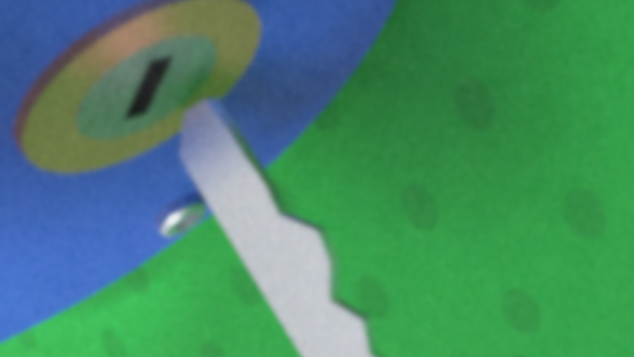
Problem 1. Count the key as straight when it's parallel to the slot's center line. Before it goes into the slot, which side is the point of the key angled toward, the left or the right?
It's angled toward the right.
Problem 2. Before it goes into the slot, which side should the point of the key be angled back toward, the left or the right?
It should be angled back toward the left.
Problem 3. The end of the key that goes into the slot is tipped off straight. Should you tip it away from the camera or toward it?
away
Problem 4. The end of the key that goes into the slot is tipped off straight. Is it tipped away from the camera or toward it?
toward
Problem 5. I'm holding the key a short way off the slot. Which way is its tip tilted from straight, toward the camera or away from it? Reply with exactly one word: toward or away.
toward
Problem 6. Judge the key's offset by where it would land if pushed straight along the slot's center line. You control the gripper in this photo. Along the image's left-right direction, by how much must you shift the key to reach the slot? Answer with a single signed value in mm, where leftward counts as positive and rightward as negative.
+2.6 mm
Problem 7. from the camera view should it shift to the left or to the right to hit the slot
to the left
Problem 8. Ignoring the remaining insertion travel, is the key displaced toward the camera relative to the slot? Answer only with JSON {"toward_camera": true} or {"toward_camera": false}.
{"toward_camera": false}
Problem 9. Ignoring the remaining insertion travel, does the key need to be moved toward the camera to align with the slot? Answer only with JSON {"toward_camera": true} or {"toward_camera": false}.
{"toward_camera": true}
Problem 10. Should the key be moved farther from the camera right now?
No
